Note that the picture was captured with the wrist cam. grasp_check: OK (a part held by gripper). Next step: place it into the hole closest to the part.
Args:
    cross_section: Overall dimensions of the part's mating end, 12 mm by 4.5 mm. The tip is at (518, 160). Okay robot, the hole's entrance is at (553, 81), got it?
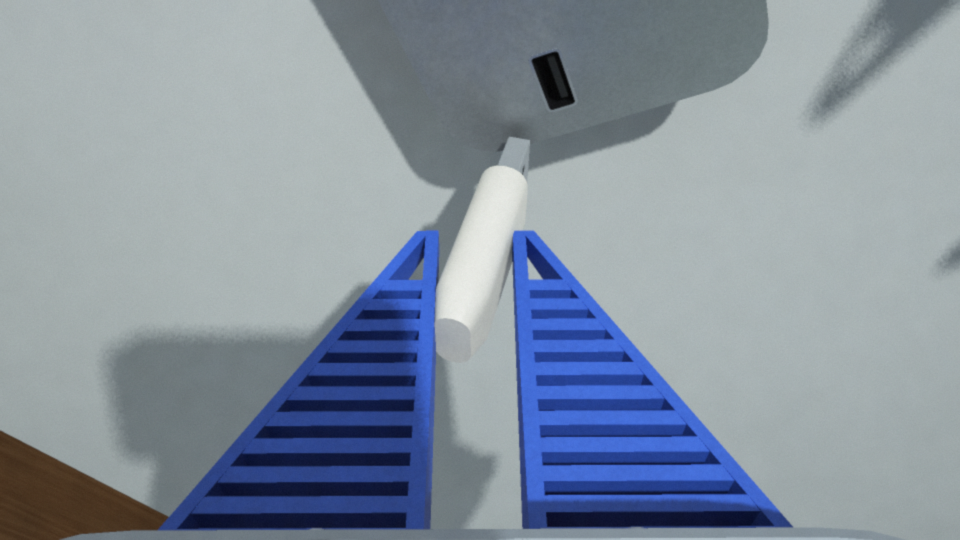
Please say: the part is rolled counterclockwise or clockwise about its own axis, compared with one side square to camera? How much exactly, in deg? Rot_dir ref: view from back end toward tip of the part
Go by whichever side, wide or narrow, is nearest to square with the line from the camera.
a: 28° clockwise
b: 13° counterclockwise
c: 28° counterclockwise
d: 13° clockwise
b

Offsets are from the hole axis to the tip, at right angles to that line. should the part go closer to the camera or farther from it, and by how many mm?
closer to the camera, 16 mm

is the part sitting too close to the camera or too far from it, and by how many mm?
too far from the camera, 16 mm

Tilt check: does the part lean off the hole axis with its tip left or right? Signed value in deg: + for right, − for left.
15

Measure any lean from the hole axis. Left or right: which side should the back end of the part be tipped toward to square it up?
Right

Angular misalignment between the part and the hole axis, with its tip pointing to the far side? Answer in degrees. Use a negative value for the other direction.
3

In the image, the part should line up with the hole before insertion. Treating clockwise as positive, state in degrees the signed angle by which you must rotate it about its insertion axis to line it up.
-21°
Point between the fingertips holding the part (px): (475, 239)
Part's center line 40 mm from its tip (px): (465, 305)
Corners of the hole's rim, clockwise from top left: (530, 58), (557, 50), (575, 102), (550, 110)
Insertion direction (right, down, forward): [-0.01, -0.75, 0.66]
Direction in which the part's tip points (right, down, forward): [0.26, -0.72, 0.65]
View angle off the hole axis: 36°
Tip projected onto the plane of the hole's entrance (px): (517, 151)
